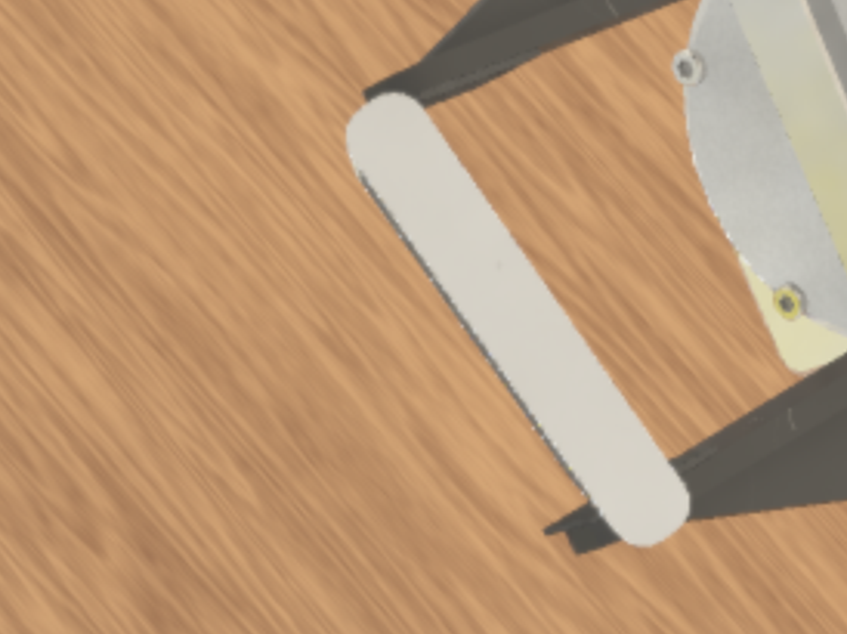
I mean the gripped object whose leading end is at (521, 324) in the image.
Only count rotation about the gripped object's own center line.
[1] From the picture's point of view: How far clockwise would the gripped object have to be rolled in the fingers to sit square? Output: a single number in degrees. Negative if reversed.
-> 11
